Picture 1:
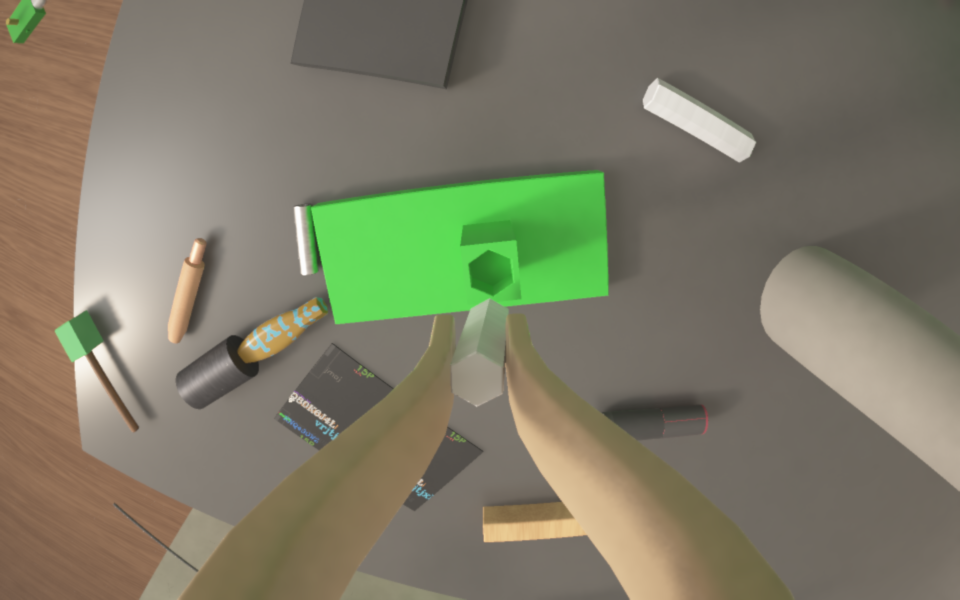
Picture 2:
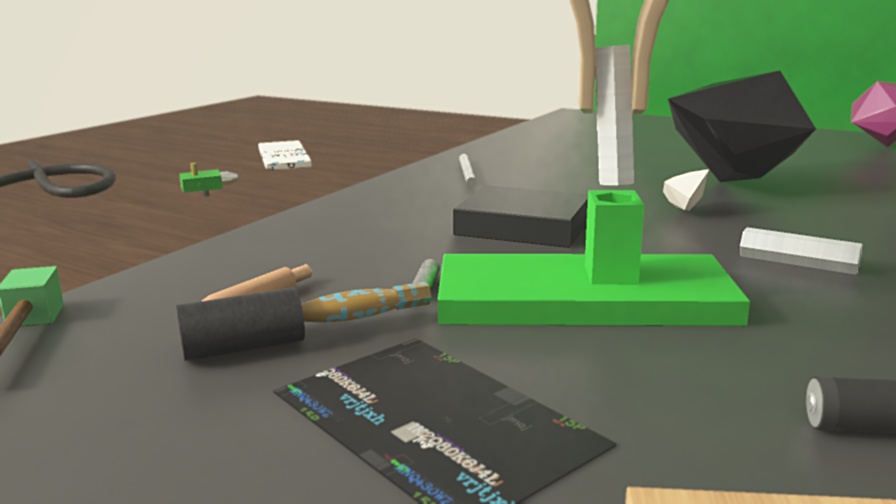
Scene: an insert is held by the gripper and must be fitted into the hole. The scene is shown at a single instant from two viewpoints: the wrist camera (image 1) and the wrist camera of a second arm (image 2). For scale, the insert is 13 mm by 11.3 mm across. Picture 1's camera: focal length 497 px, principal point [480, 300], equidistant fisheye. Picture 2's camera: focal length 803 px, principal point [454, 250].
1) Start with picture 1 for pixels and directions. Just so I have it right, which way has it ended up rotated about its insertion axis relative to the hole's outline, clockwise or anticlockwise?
Clockwise

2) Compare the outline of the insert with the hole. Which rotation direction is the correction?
Counterclockwise

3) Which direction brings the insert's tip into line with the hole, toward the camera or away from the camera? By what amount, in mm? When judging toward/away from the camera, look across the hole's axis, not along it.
Toward, 12 mm

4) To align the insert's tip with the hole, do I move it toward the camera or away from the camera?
Toward

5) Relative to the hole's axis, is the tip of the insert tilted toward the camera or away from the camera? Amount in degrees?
Away, 7°

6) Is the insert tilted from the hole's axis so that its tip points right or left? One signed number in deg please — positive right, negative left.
4

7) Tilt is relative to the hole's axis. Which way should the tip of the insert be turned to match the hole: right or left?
Left

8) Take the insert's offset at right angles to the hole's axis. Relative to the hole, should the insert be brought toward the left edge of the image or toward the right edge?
It should be brought toward the right edge.
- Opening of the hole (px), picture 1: [491, 273]
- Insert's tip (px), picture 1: [489, 318]
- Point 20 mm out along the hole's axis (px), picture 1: [493, 295]
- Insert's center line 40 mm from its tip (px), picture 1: [478, 369]
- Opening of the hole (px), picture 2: [615, 197]
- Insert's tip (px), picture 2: [616, 183]
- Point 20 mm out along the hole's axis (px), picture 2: [618, 143]
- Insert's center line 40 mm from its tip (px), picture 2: [612, 65]
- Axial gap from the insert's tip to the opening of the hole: 8 mm
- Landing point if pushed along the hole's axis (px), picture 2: [615, 206]
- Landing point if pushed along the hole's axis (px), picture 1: [489, 308]
